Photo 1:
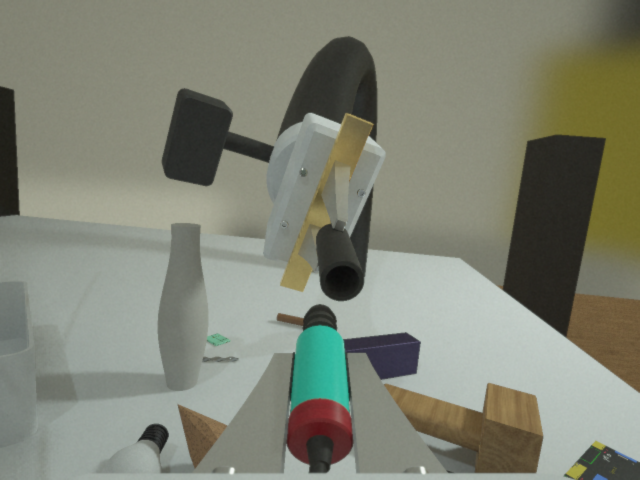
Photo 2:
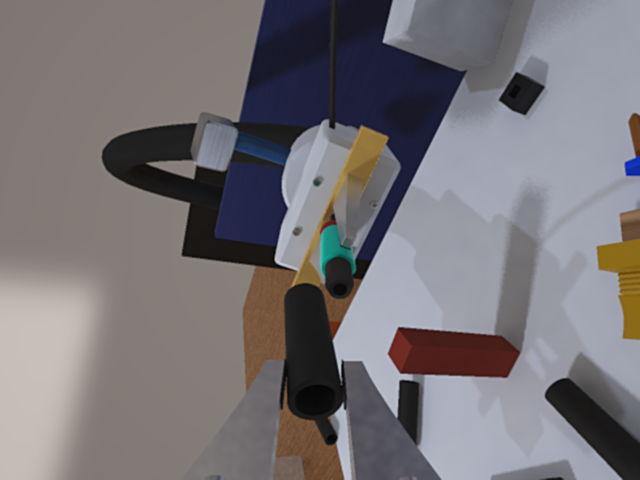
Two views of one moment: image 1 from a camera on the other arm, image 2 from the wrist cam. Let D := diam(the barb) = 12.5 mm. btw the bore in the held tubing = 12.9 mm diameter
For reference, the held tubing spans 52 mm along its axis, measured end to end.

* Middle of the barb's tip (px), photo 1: [319, 315]
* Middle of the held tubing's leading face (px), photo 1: [342, 281]
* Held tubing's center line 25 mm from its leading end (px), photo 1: [336, 258]
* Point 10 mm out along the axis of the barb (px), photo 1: [319, 301]
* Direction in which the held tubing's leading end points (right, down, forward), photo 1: [0.04, 0.31, -0.95]
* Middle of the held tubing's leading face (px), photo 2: [304, 299]
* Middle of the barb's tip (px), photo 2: [340, 289]
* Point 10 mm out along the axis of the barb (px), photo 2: [341, 303]
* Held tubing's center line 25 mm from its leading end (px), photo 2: [308, 340]
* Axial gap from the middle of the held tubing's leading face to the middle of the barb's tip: 3.1 mm
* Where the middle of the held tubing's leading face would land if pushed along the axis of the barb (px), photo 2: [304, 295]
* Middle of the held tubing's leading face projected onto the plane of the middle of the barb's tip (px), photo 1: [342, 285]
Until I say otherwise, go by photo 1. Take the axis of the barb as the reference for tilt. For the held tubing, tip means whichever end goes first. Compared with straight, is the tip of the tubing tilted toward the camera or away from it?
The tip is tilted 5° toward the camera.
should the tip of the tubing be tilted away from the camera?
yes
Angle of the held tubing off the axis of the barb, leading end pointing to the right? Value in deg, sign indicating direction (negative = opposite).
3
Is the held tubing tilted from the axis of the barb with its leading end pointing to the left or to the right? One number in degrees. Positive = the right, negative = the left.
3
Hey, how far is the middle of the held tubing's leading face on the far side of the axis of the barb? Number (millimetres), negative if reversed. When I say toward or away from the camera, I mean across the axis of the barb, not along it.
-12.4
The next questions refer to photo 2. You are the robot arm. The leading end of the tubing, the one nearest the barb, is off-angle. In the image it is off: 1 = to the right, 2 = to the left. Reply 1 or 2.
2
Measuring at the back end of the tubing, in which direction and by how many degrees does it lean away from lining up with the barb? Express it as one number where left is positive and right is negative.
-6°
